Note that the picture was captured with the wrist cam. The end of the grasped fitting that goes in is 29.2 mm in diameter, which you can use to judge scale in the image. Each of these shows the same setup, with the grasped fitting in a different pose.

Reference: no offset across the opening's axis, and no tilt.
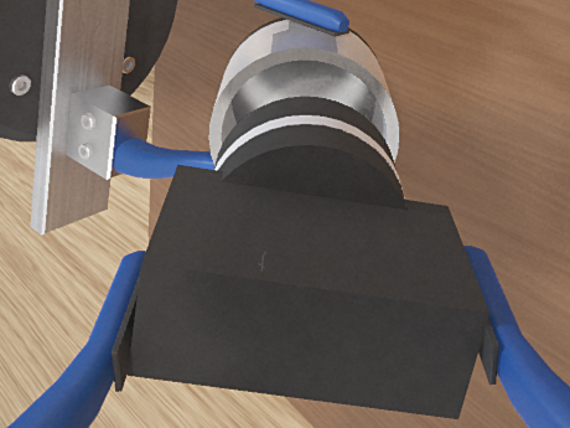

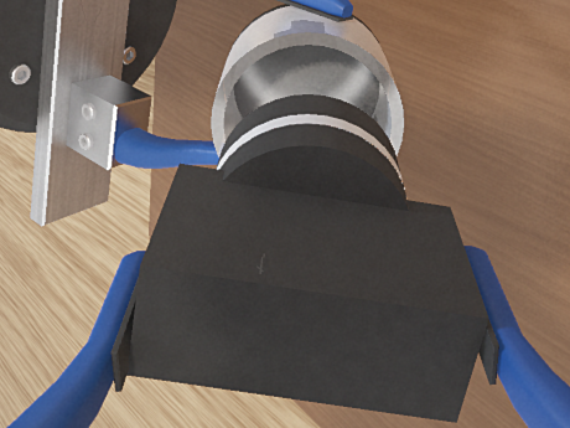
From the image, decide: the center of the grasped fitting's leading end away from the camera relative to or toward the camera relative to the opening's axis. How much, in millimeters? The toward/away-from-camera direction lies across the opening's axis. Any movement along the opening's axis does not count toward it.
Away, 2.5 mm
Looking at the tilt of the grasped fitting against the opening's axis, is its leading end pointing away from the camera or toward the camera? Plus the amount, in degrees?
Toward, 1.2 degrees

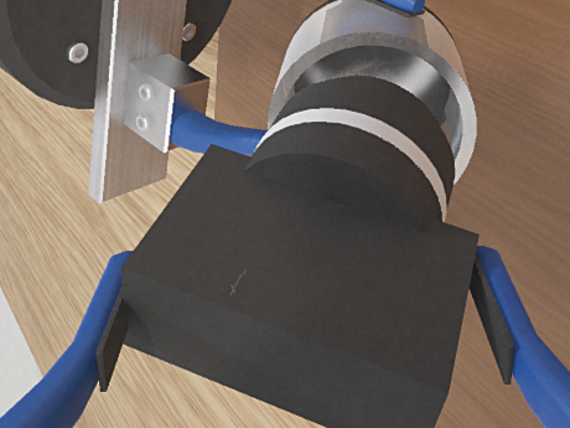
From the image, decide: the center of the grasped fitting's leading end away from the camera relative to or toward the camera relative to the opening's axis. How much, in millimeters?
Toward, 0.3 mm
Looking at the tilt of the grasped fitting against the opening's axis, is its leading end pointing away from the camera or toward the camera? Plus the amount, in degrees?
Toward, 9.9 degrees
